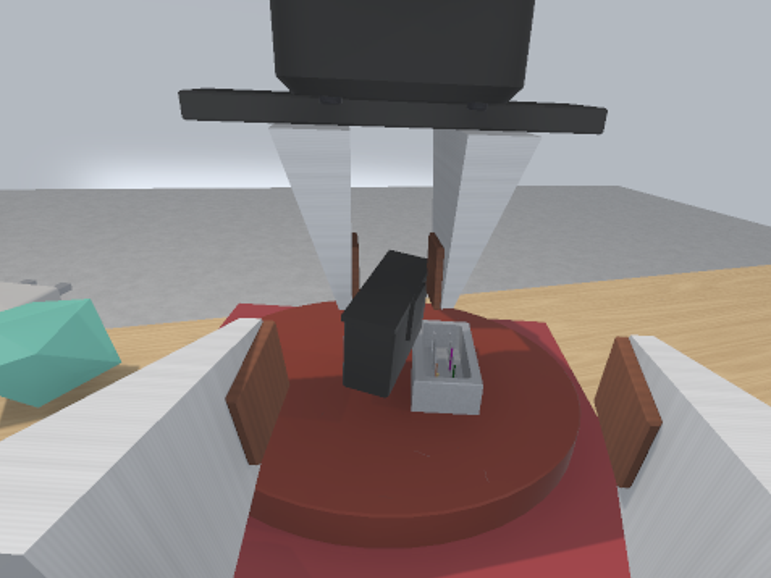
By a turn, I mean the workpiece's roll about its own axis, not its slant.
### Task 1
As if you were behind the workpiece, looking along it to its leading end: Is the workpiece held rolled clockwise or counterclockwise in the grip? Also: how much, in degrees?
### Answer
clockwise, 23 degrees

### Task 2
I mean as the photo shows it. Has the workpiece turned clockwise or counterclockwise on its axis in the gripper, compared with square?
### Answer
clockwise
